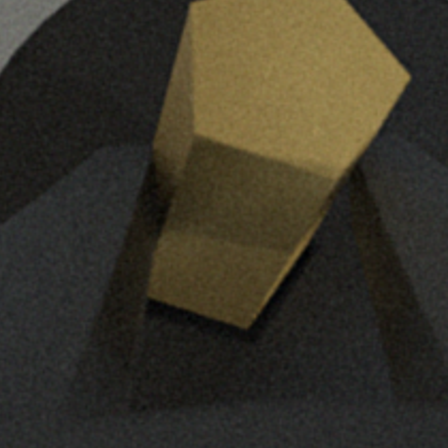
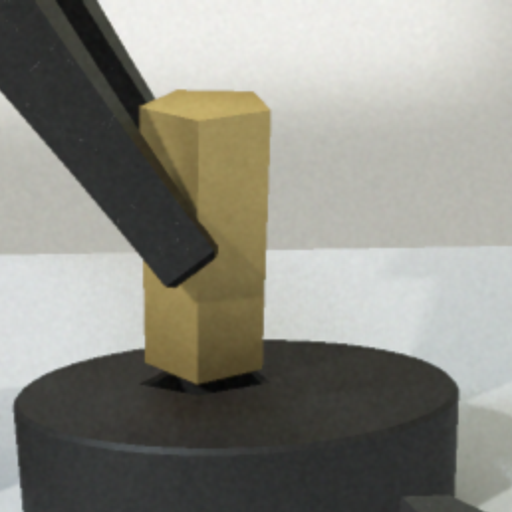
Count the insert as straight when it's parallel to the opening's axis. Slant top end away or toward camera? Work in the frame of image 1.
toward
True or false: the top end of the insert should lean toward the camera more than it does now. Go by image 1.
True
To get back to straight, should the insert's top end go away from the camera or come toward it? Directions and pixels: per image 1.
Toward
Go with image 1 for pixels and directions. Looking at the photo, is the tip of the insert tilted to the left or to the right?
To the left.
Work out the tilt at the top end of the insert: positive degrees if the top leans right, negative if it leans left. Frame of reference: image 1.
+11.5°
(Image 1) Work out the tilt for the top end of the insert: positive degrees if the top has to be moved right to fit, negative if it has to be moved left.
-11.5°
